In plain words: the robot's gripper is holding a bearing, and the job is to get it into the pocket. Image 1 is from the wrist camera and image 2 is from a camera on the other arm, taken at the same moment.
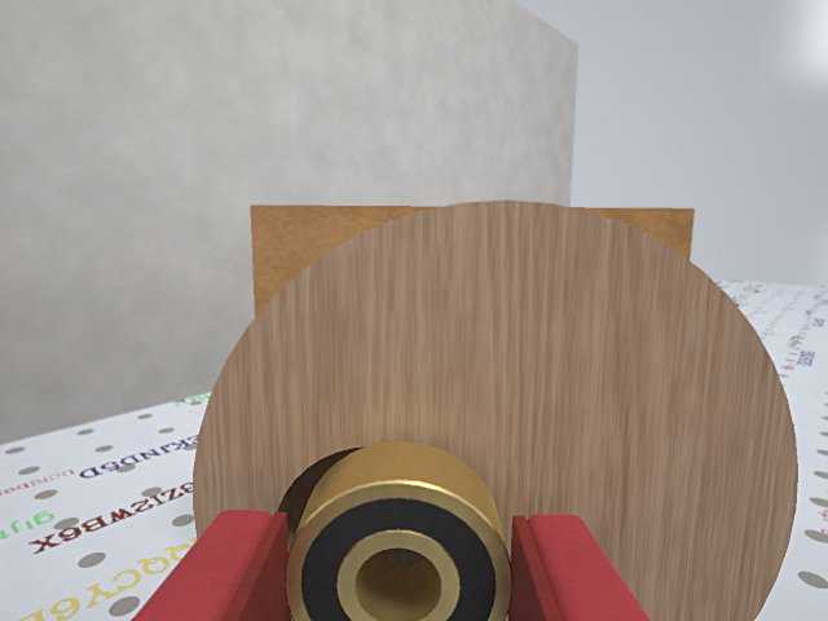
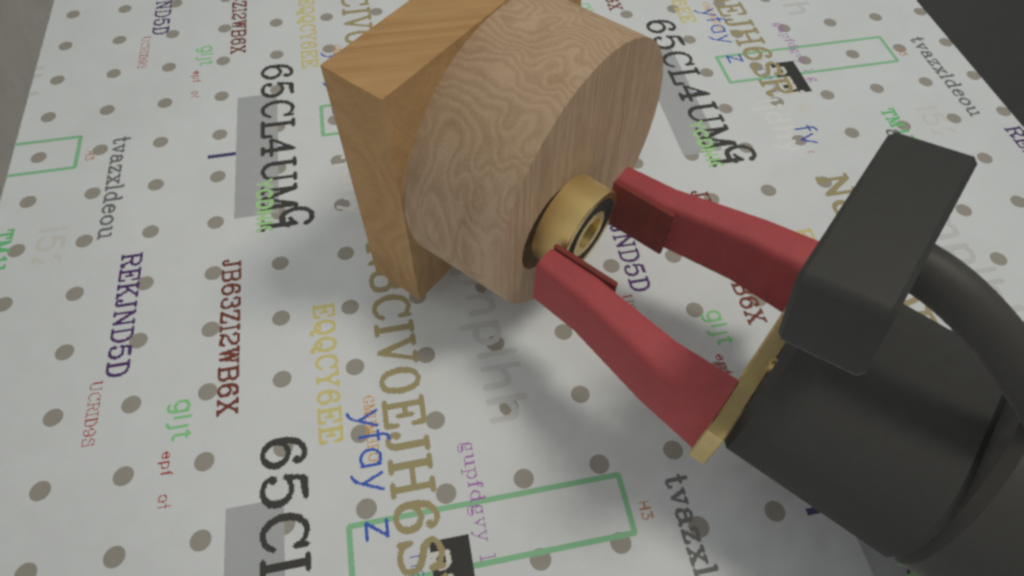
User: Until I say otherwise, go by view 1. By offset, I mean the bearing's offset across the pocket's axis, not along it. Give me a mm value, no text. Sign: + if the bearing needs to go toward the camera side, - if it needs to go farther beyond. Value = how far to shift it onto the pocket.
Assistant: -2.1
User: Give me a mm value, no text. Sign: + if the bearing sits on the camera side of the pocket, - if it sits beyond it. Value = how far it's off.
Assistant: 2.1
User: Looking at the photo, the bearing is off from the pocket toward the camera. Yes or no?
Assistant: Yes
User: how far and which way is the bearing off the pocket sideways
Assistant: 5.3 mm right
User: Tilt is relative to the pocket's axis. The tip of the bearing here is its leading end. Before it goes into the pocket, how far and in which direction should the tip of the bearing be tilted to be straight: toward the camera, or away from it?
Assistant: 2° away from the camera
